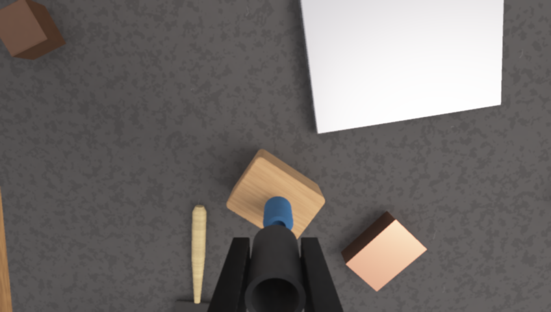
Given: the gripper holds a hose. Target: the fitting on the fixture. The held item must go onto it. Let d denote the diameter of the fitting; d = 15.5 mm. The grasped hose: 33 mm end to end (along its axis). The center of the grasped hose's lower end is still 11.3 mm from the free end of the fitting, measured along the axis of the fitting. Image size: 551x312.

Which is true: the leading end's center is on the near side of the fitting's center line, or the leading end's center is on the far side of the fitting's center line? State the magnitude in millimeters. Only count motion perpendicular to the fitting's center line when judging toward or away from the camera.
2.5 mm to the far side
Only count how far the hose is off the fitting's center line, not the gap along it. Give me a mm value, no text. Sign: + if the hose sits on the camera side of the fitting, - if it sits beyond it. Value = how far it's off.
-2.5
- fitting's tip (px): (278, 227)
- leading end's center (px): (275, 245)
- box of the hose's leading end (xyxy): [252, 224, 297, 264]
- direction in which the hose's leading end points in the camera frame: [0.00, -0.23, 0.97]
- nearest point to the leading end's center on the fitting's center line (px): (278, 240)
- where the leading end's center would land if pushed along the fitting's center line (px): (275, 232)
